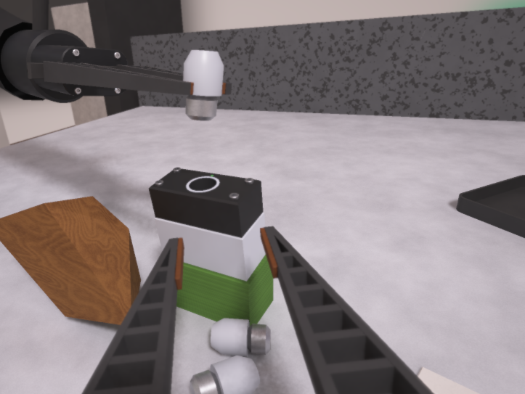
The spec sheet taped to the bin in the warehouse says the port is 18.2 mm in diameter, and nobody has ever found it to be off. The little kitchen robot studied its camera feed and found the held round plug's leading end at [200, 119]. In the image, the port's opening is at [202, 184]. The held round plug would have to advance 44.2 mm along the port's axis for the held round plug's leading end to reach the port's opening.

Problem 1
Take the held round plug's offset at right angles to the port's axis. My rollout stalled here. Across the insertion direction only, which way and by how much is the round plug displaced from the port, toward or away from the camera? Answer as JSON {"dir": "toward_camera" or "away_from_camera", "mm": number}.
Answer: {"dir": "toward_camera", "mm": 4.7}

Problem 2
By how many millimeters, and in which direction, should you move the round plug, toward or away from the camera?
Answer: 4.7 mm away from the camera

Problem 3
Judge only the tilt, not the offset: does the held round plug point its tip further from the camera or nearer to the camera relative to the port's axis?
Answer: Nearer

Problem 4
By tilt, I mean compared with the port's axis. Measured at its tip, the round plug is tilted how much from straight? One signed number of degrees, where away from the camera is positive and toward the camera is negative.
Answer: -9°

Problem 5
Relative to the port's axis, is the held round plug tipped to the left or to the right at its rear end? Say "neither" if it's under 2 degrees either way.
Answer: Right

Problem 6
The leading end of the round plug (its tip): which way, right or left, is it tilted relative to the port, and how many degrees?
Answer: Left, 12°
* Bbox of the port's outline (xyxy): [188, 177, 216, 191]
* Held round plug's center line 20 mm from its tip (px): [202, 82]
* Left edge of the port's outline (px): [188, 186]
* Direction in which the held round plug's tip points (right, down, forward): [-0.07, 0.94, 0.34]
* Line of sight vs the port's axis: 63 degrees
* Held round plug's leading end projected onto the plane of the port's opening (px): [210, 186]
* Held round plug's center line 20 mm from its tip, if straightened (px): [195, 84]
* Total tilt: 15 degrees
